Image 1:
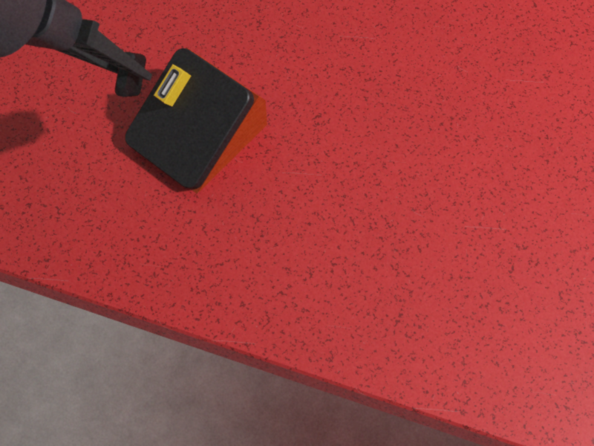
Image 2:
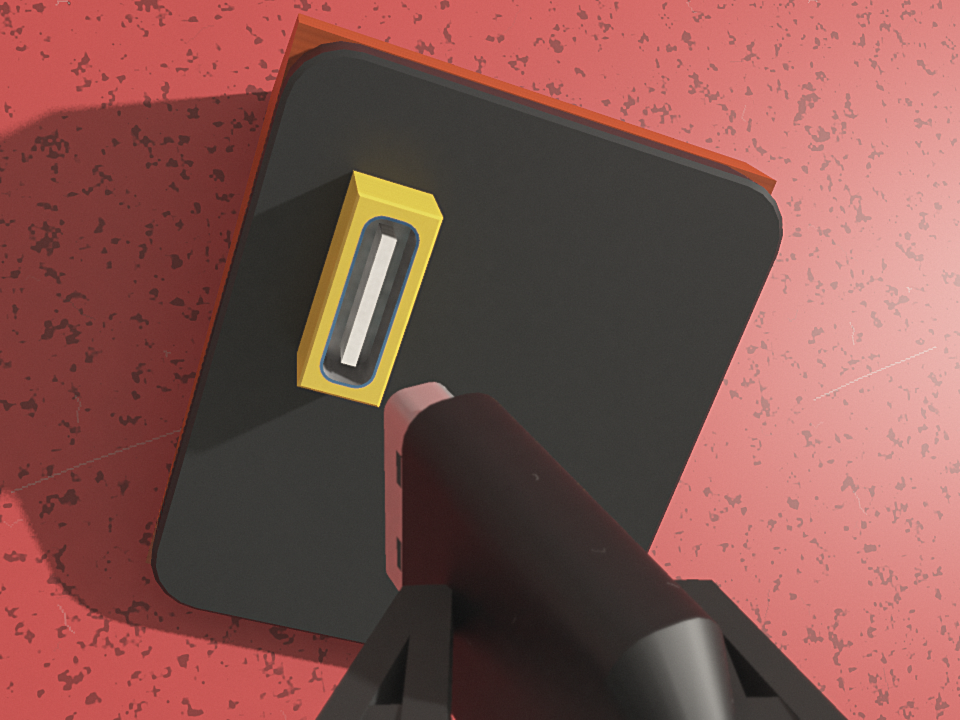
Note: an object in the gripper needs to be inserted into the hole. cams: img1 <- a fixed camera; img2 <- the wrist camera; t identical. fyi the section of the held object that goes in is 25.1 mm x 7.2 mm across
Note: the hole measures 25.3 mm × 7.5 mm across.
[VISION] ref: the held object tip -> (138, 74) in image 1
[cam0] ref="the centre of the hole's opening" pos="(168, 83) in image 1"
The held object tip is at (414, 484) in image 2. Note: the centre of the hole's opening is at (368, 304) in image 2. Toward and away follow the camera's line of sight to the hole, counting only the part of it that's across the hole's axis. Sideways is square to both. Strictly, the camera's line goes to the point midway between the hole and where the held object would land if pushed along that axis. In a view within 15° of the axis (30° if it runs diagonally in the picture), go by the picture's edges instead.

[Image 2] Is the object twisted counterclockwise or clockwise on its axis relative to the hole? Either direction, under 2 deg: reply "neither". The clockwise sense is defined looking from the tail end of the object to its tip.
Counterclockwise

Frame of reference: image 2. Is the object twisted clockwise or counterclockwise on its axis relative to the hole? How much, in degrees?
20.3 deg counterclockwise

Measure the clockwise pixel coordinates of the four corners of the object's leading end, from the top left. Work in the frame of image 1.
(137, 57), (146, 59), (140, 92), (131, 90)

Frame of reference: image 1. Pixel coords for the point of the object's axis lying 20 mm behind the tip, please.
(132, 74)

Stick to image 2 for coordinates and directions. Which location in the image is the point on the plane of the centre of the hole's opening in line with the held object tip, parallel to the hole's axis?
(383, 329)

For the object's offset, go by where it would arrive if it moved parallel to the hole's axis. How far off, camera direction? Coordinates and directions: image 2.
4.3 mm too far from the camera.

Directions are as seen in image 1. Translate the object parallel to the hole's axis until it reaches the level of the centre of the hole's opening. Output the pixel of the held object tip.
(169, 88)

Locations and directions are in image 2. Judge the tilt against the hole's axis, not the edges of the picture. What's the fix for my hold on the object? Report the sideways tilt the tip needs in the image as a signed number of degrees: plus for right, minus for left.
18.2°

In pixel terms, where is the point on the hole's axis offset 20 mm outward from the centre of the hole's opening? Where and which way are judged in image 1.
(156, 78)

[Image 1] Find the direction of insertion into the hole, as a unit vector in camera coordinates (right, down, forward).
[0.33, 0.06, 0.94]

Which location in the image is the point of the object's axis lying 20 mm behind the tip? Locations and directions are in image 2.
(505, 597)

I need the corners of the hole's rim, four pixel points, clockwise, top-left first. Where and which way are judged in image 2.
(370, 214), (420, 229), (367, 389), (318, 376)

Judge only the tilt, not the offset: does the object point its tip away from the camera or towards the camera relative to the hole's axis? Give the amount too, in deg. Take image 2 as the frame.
12.0 deg towards

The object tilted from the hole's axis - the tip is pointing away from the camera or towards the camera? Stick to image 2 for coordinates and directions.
Towards

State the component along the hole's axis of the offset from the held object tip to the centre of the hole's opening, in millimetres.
48.7

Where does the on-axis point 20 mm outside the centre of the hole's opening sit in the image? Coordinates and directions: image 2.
(377, 354)

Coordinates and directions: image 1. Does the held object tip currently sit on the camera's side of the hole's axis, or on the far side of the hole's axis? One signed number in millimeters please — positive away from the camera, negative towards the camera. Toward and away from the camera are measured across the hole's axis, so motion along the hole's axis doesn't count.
-2.7

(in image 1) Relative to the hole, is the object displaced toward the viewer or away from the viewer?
Toward the viewer

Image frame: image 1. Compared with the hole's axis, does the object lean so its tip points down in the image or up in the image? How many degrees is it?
5.0 deg up
